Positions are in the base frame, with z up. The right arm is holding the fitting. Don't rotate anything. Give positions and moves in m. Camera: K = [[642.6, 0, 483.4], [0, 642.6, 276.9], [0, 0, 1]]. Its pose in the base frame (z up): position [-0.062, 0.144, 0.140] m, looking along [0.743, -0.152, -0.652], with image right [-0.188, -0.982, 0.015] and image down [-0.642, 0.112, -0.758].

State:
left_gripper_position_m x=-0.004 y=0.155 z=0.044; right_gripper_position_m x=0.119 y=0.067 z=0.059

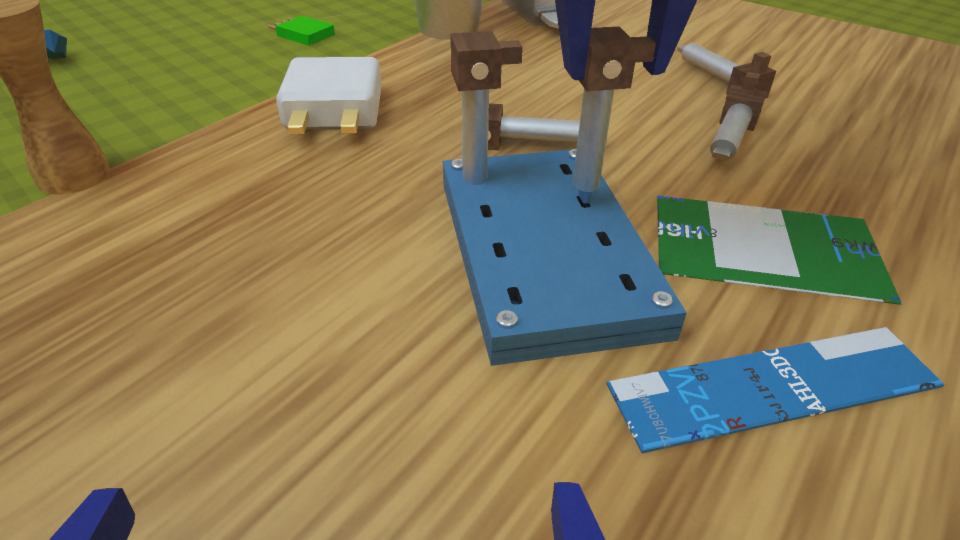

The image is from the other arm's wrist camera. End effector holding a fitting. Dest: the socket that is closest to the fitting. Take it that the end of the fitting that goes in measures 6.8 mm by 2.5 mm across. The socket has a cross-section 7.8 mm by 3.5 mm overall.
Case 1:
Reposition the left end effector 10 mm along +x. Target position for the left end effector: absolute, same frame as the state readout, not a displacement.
x=0.006 y=0.155 z=0.044
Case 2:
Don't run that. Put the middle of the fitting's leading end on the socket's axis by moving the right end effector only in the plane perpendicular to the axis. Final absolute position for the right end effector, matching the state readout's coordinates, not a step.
x=0.119 y=0.067 z=0.059
